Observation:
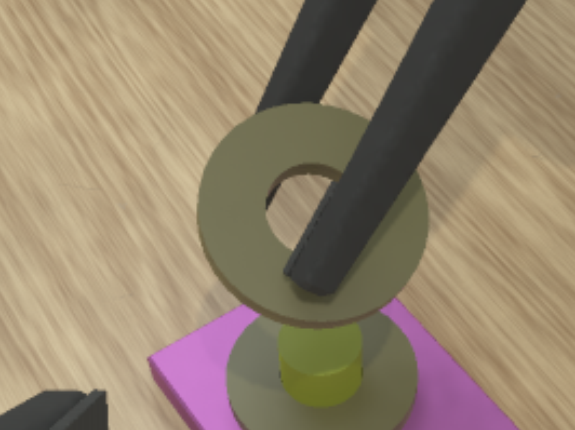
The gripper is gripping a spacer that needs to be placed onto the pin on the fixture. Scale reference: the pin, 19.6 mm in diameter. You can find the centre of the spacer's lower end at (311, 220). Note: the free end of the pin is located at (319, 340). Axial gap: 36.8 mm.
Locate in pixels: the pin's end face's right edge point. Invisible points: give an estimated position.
(362, 338)
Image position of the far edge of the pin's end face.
(318, 306)
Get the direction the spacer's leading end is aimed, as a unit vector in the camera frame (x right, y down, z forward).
[-0.16, 0.22, 0.96]
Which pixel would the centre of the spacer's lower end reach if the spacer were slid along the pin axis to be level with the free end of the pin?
(317, 327)
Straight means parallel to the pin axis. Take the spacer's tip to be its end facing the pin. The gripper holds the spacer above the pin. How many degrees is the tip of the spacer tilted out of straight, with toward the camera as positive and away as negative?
-19°
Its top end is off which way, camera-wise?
Toward the camera.
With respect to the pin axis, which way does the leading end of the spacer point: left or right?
Left
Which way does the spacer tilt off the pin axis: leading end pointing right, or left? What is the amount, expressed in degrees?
Left, 11°
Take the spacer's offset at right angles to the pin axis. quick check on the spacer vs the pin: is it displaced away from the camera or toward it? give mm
away from the camera, 4 mm
